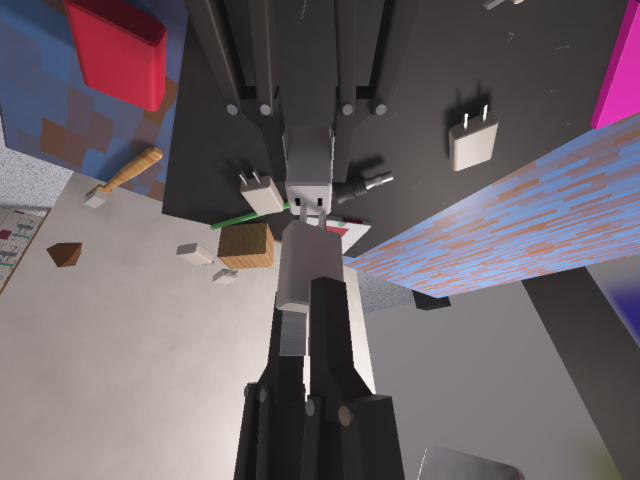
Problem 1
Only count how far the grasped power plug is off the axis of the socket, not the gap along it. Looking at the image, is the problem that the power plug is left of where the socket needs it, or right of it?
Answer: It's right of it.

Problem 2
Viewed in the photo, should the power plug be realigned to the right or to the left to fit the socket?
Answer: Left

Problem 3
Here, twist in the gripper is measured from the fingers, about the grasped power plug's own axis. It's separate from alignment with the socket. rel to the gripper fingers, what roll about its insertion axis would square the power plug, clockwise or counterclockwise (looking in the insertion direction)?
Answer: clockwise

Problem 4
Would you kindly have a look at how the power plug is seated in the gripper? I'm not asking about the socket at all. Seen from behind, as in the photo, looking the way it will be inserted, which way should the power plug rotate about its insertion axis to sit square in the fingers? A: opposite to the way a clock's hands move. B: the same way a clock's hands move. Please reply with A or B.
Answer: B

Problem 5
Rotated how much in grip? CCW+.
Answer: +11.7°

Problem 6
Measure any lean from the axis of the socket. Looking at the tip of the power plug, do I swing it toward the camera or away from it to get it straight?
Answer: Toward

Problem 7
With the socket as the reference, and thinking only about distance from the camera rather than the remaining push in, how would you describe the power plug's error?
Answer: Further from the camera than the target

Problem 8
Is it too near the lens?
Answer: No

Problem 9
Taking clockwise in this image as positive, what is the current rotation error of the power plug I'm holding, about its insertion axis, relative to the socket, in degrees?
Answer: +30.7°

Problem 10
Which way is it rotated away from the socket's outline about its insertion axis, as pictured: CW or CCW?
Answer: CW
